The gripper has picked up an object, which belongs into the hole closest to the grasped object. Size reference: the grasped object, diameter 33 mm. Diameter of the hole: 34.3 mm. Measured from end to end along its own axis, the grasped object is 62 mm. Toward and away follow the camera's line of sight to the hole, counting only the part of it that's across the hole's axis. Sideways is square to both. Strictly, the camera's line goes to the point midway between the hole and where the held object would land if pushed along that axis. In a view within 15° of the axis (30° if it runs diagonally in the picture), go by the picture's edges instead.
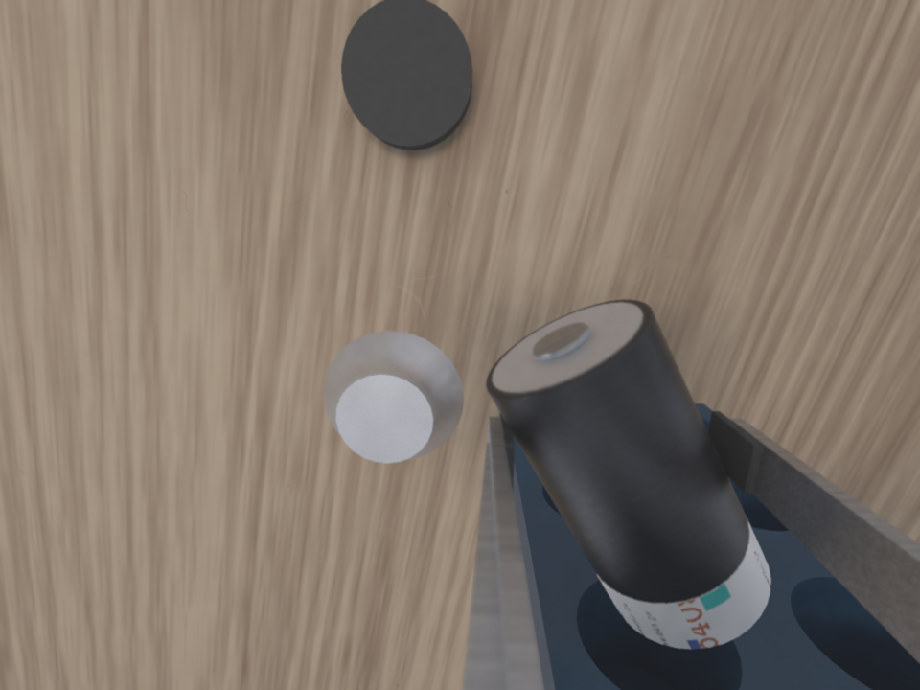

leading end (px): [683, 573]
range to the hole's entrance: 12.7 cm
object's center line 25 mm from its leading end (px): [638, 489]

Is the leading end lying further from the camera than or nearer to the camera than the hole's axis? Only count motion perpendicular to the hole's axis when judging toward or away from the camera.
further

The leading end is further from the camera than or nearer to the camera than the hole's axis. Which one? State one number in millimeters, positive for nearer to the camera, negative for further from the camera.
-3.7
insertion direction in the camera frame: [0.00, 0.96, 0.29]
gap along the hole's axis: 15.6 mm

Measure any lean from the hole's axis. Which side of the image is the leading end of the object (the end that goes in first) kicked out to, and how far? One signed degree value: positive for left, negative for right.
-25°

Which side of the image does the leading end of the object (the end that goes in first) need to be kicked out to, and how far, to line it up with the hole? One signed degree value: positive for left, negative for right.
25°
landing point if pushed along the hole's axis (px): [673, 628]
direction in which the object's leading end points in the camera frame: [0.50, 0.83, 0.25]
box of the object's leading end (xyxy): [610, 516, 771, 650]
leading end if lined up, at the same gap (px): [662, 578]

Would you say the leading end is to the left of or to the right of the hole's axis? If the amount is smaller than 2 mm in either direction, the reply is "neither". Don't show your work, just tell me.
right
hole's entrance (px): [653, 633]
